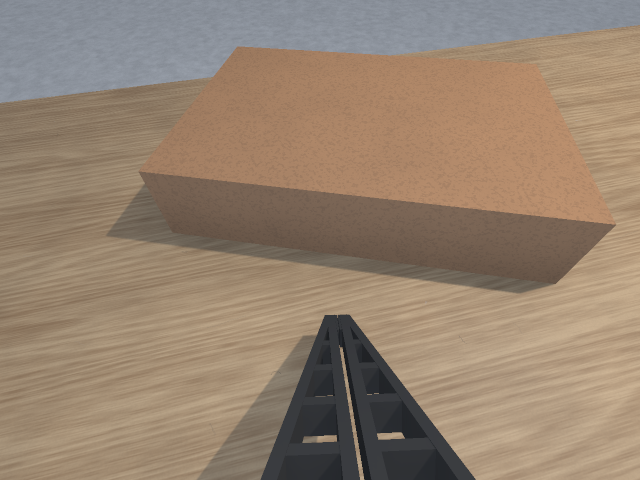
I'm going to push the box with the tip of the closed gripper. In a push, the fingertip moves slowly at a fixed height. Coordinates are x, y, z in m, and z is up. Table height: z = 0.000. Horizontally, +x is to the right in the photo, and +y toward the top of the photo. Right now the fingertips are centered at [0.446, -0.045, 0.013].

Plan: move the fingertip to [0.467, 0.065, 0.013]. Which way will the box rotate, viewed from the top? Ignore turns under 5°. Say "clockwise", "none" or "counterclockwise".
none

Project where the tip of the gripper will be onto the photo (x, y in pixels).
[363, 164]
